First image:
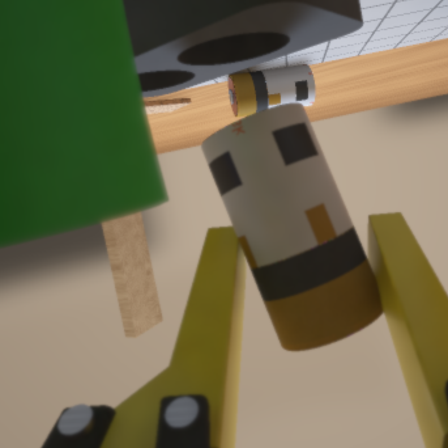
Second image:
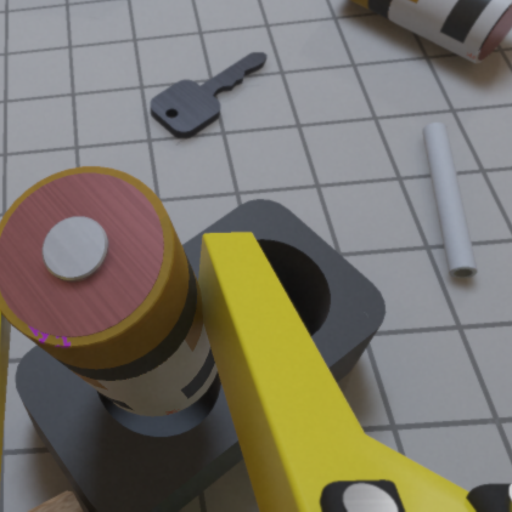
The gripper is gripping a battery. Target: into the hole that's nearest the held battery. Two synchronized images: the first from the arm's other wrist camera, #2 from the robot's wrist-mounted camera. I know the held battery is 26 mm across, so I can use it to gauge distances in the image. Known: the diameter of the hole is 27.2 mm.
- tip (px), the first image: (251, 125)
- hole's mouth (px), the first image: (234, 50)
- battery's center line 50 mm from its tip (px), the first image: (333, 325)
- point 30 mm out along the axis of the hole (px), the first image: (257, 175)
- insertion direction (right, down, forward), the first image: [-0.18, -0.98, -0.07]
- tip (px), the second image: (153, 347)
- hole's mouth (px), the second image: (156, 372)
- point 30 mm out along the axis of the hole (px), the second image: (157, 312)
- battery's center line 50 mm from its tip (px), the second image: (76, 250)
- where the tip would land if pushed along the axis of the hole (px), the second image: (153, 380)
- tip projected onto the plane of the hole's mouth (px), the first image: (237, 48)
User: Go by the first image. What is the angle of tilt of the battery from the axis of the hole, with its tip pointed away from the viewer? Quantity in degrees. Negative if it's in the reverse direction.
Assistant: +7
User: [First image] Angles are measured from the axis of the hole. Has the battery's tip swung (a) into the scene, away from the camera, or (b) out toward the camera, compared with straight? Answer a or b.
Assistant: a
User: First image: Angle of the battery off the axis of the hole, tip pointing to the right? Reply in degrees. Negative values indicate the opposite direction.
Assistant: -12
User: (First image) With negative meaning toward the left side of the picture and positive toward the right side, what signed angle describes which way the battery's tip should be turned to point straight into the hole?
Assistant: +12°
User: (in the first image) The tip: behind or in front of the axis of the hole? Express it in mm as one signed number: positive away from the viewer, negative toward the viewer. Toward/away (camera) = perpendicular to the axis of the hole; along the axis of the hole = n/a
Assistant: -1.7
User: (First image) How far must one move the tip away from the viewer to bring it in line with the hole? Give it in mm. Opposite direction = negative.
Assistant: +1.7
